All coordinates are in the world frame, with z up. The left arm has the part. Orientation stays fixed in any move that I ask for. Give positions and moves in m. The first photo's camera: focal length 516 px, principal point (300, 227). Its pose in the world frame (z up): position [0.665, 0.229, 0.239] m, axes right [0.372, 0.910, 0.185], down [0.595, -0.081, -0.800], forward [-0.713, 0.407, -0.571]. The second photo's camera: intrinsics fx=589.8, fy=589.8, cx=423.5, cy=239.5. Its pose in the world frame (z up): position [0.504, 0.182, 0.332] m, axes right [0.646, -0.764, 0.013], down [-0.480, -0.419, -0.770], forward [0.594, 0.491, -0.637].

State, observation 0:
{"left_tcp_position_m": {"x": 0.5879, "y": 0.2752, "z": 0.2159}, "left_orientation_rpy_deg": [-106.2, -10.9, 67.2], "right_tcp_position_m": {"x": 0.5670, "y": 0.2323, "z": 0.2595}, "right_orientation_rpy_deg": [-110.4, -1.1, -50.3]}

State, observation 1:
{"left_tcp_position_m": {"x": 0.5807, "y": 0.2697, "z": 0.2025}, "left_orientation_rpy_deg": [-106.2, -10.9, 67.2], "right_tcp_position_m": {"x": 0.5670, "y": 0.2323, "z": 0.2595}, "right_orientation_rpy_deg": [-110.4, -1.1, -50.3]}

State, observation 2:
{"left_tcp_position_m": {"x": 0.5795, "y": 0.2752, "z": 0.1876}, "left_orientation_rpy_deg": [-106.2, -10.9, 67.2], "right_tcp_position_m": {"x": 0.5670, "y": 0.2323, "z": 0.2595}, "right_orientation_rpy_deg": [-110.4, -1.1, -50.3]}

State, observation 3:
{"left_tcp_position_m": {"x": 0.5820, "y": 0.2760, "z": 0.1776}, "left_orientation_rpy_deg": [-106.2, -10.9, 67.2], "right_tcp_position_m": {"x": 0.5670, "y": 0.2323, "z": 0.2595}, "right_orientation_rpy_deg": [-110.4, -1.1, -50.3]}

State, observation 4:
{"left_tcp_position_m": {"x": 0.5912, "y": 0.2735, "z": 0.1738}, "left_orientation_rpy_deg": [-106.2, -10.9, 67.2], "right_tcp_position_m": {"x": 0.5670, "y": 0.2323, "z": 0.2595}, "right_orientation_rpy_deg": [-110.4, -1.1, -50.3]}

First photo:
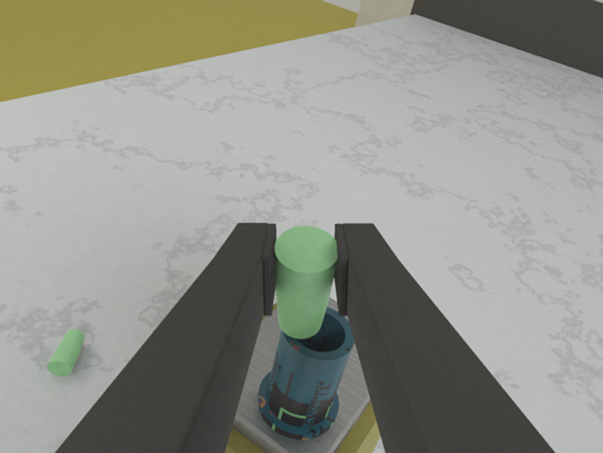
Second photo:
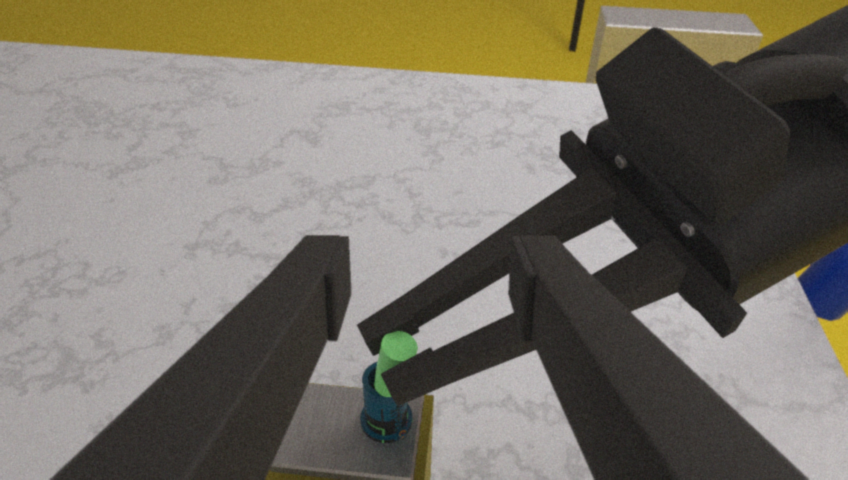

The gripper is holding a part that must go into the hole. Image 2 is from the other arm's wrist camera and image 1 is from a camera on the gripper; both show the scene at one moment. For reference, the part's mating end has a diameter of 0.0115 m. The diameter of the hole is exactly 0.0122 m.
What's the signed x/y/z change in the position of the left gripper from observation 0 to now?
{"x": 0.0033, "y": -0.0017, "z": -0.0421}
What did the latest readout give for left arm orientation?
[-106.2, -10.9, 67.2]
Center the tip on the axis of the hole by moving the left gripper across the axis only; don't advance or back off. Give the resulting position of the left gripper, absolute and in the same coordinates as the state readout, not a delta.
{"x": 0.5936, "y": 0.2774, "z": 0.1738}
